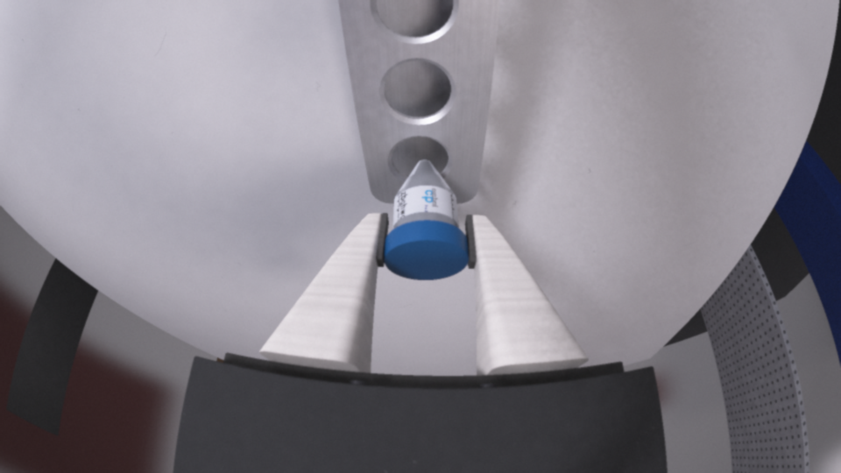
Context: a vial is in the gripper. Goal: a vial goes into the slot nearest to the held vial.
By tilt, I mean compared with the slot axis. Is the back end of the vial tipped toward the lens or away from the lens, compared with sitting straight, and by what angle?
Away from the lens, 4°

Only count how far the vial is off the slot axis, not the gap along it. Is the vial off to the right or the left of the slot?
It's off to the right.

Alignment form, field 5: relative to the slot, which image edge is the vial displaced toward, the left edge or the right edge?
Right edge

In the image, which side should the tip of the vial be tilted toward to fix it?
Right
